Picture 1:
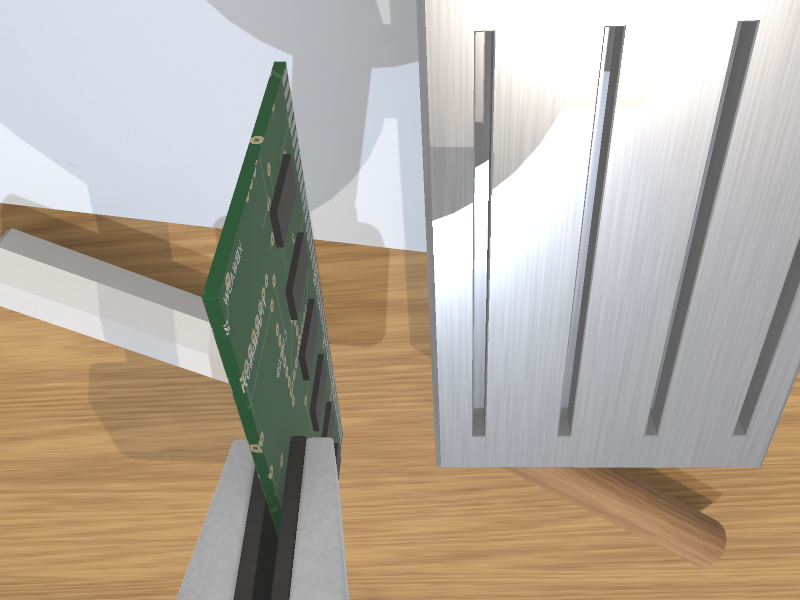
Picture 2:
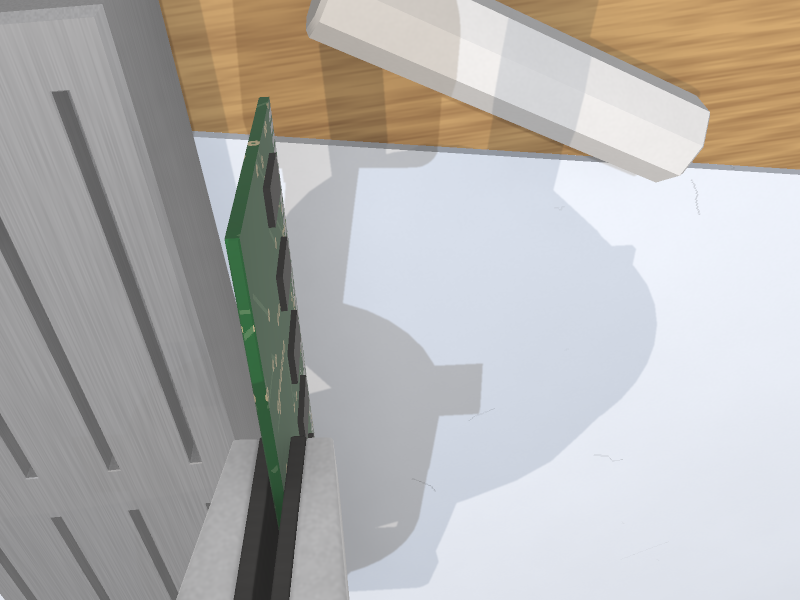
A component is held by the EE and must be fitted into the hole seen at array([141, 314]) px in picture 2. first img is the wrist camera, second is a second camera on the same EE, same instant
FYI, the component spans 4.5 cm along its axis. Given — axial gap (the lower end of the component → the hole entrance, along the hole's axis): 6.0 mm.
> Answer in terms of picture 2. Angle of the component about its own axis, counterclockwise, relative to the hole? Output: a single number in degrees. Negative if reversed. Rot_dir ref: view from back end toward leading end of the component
-2

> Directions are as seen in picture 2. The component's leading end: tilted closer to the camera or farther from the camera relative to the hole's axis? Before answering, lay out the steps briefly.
If it were straight, the component would be seen about 42° from end-on
It's seen about 36° from end-on
Its back end leans 42 - 36 = 6° closer to the camera, so its leading end points farther from the camera
Final answer: Farther
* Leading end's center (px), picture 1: (316, 290)
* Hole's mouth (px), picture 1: (481, 276)
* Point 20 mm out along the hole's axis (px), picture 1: (485, 352)
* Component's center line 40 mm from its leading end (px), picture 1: (283, 492)
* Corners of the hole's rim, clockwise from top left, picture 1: (475, 41), (493, 40), (484, 432), (473, 433)
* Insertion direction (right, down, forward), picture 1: [0.05, -0.64, 0.76]
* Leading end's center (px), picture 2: (296, 330)
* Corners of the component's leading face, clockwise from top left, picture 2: (260, 110), (271, 110), (321, 488), (314, 488)
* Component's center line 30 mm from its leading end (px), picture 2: (288, 446)
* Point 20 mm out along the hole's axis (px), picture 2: (119, 392)
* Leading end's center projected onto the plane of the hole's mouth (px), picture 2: (297, 309)
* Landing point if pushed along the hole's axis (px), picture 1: (321, 269)

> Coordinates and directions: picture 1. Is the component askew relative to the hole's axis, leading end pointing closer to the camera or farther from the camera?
Closer

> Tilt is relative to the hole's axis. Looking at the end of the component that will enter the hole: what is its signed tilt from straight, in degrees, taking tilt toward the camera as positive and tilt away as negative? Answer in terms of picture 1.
6°
